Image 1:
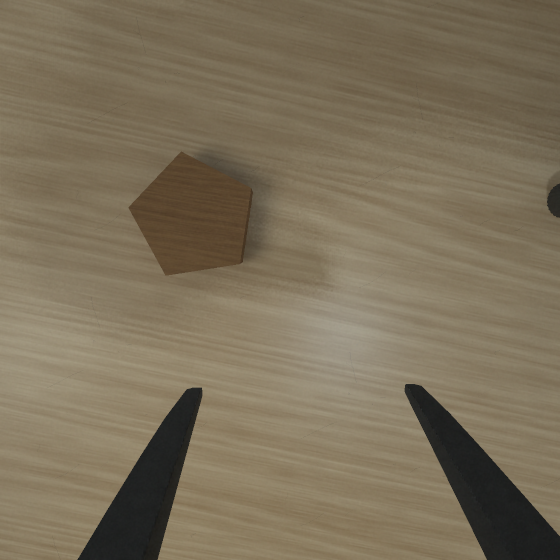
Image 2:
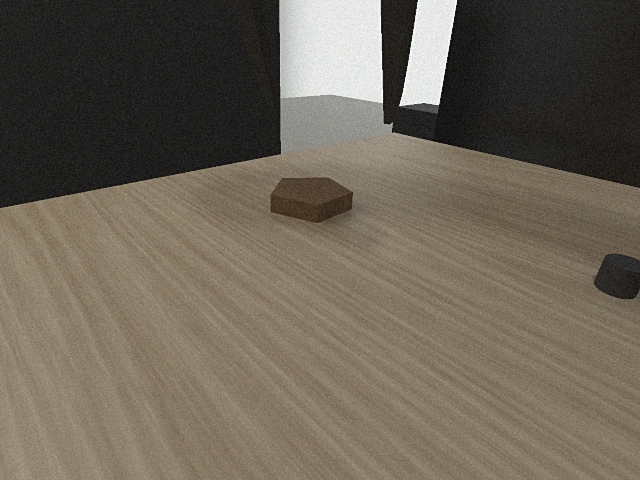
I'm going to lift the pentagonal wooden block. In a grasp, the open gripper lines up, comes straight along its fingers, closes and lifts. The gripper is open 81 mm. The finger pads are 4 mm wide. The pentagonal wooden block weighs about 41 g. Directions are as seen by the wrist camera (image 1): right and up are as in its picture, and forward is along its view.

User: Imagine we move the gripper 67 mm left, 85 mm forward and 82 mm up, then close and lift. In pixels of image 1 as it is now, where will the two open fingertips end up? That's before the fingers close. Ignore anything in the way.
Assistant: [129, 222] and [254, 220]

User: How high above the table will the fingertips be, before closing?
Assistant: 8 mm

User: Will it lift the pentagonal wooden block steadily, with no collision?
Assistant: Yes
